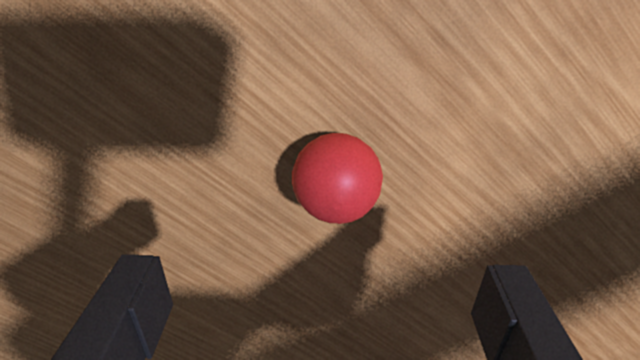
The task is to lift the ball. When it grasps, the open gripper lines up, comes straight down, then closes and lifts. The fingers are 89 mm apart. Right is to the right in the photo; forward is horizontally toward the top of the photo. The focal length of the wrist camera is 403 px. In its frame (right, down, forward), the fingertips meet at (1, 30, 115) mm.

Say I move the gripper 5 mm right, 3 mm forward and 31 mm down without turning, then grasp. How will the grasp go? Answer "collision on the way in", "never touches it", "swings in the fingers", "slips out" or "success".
never touches it

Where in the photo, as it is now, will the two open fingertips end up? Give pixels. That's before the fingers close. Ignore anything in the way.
(209, 205) and (466, 212)

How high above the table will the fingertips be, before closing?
37 mm

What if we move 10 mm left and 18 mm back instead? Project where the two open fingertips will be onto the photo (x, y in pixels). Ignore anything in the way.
(147, 320) and (432, 328)

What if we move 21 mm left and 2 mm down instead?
(97, 275) and (403, 283)
